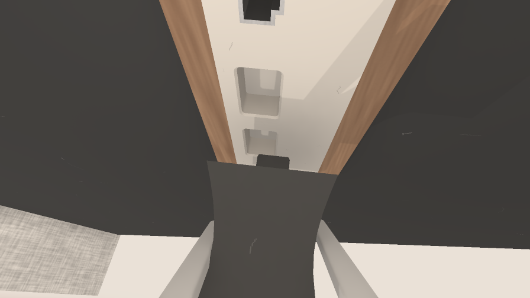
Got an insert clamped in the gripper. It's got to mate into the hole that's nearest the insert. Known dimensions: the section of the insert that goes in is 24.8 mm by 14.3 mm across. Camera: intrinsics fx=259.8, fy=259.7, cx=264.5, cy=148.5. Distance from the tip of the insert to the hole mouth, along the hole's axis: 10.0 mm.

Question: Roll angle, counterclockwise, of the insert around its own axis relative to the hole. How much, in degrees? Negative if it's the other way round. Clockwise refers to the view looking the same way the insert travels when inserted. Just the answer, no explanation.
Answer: 0
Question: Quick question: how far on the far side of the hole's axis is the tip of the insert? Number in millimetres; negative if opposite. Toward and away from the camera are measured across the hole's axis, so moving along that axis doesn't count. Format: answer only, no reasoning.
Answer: -0.4
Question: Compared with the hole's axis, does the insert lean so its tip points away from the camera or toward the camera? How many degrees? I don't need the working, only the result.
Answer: Toward, 5°
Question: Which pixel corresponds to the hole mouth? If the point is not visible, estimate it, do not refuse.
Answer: x=260, y=144
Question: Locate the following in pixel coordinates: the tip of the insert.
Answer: x=273, y=164
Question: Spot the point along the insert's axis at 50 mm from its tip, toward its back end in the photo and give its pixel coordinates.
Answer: x=260, y=280
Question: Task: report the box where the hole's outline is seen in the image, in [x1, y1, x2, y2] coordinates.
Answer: [243, 129, 276, 158]
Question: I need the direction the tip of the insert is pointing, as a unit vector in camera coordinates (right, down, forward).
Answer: [0.12, -0.91, 0.39]
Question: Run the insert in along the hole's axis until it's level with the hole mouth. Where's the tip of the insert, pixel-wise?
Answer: x=275, y=146
